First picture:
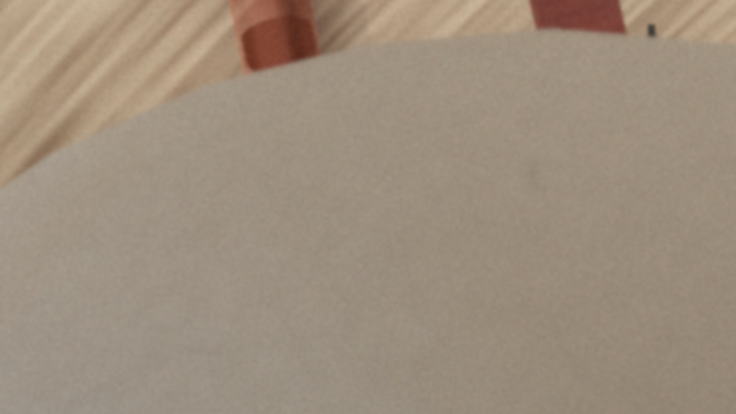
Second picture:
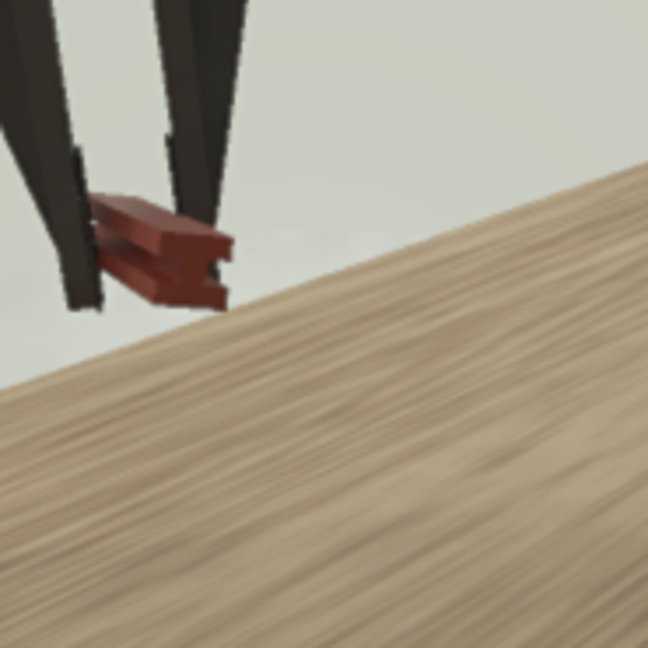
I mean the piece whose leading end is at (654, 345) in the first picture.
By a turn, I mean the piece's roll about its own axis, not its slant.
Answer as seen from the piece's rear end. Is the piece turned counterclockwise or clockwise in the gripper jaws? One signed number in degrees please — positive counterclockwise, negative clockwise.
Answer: +14
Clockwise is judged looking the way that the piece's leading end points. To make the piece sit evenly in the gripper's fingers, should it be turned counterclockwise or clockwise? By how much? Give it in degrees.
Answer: 14 degrees clockwise
